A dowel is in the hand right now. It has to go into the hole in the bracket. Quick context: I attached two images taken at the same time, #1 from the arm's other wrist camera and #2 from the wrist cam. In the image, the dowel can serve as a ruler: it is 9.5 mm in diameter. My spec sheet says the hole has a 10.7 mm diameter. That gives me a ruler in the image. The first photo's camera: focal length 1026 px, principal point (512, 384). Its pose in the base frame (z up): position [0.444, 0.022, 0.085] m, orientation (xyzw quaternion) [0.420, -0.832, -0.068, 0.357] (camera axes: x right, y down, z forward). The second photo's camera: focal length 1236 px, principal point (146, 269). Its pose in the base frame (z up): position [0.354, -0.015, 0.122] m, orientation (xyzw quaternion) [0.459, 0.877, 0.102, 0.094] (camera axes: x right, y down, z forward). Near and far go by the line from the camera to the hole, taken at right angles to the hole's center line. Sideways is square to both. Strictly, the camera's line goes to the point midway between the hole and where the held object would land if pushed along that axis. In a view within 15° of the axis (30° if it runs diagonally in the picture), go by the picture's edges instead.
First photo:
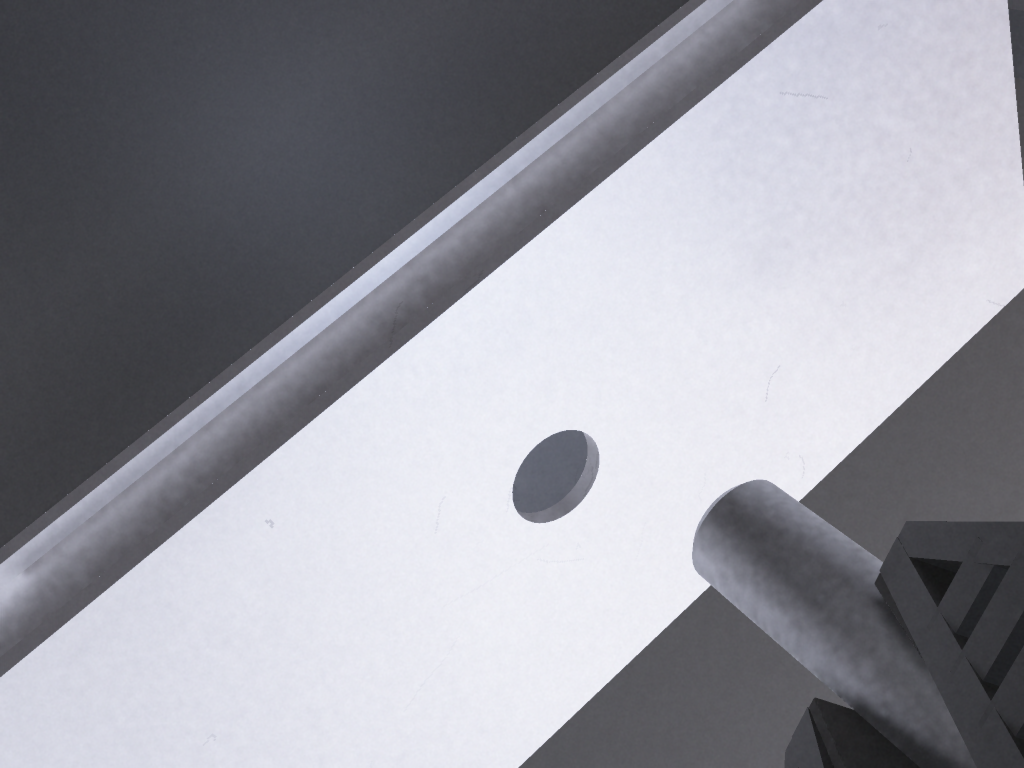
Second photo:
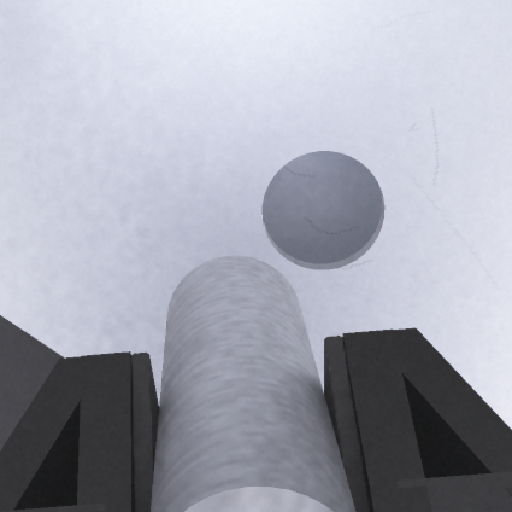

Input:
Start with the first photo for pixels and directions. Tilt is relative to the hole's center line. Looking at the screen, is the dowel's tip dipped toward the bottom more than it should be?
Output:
No

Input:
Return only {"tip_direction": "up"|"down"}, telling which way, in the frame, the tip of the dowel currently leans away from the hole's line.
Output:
{"tip_direction": "up"}

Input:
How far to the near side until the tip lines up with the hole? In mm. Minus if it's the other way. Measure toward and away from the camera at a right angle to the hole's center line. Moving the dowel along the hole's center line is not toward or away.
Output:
-5

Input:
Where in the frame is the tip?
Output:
(729, 523)

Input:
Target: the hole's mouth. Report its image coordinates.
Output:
(556, 477)

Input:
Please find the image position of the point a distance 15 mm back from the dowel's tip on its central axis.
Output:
(873, 638)

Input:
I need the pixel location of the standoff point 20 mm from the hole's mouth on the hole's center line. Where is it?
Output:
(688, 588)

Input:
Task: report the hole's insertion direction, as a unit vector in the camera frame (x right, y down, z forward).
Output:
[-0.54, -0.41, 0.74]

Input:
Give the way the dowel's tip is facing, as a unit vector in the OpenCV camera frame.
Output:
[-0.53, -0.44, 0.73]

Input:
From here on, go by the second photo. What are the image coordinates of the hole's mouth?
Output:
(323, 211)

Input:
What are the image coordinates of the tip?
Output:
(233, 316)

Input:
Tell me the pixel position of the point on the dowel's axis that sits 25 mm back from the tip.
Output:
(246, 461)

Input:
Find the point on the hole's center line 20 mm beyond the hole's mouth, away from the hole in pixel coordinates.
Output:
(341, 272)

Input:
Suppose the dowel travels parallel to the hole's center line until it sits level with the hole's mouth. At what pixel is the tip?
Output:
(234, 239)

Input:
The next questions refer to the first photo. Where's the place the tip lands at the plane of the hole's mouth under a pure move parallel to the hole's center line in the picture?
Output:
(569, 404)

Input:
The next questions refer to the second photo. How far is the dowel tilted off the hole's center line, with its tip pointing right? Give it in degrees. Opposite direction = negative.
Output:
-1.7

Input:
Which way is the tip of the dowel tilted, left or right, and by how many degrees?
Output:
Left, 1.7 degrees

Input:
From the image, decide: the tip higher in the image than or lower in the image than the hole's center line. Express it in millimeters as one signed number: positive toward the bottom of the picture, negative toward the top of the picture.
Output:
3

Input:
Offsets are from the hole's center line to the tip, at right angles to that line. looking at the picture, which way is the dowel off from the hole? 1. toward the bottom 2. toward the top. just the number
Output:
1

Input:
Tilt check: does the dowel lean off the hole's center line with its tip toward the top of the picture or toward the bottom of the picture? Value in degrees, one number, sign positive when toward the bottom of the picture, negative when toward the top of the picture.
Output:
0.2
